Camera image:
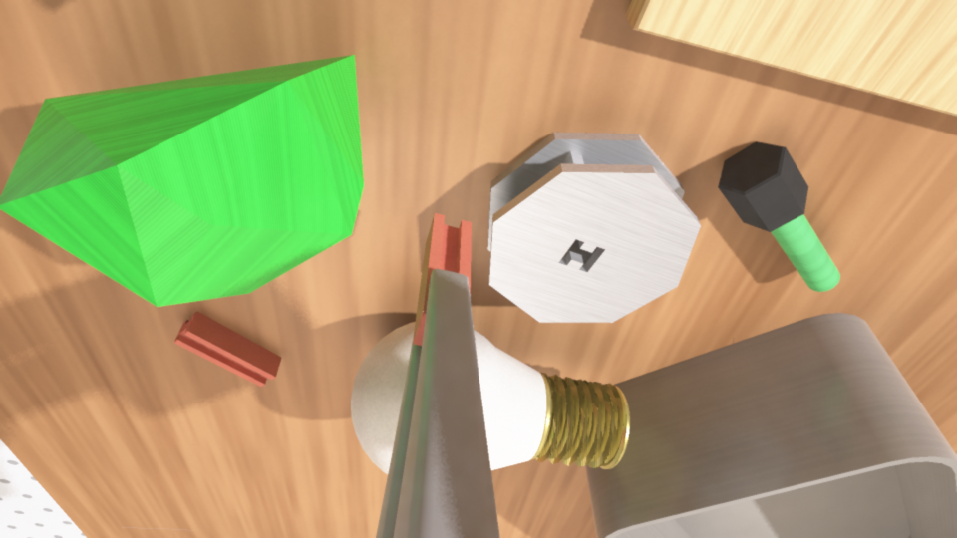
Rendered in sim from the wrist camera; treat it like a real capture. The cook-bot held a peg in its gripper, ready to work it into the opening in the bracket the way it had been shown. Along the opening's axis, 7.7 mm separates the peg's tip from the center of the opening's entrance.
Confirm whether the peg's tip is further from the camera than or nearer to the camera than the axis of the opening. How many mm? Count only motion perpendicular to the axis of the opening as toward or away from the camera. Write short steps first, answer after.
Leading end at [448, 232], opening at [581, 256]
Gap along the axis ≈ 7.7 mm
Pushed straight in, it lands at [449, 209]
Its miss has a component of 60.7 px nearer to the camera
Scale that way ≈ 3.38 px/mm
Offset = 60.7 / 3.38 = 18.0 mm
Answer: Nearer, 18.0 mm
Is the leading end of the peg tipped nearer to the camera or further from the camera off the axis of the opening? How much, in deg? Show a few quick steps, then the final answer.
Leading end at [448, 232]
10 mm back along its center line: [446, 261]
If it were straight, that would be at [447, 265]
The difference has a component of 3.9 px nearer to the camera
At about 3.83 px/mm, that's 3.9 / 3.83 = 1.0 mm
Its back end leans asin(1.0 / 10) = 6° that way, so its leading end points further from the camera
Answer: Further, 6 deg
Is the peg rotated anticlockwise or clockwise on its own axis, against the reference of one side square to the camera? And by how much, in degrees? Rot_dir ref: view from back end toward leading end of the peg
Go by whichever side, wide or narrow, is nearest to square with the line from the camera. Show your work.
Across its leading end, its midline runs from [430, 227] to [466, 236]
Square to the camera, that would run from [429, 230] to [466, 233]
So it's rolled about 11° clockwise
Answer: Clockwise, 11 deg
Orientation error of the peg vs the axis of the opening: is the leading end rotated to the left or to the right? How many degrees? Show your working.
Leading end at [448, 232]
10 mm back along its center line: [446, 261]
If it were straight, that would be at [447, 265]
The difference has a component of 0.2 px to the left
At about 5.11 px/mm, that's 0.2 / 5.11 = 0.0 mm
Its back end leans asin(0.0 / 10) = 0° that way
Answer: 0 deg
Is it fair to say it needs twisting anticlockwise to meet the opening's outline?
No
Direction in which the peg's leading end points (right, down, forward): [0.00, -0.61, 0.79]
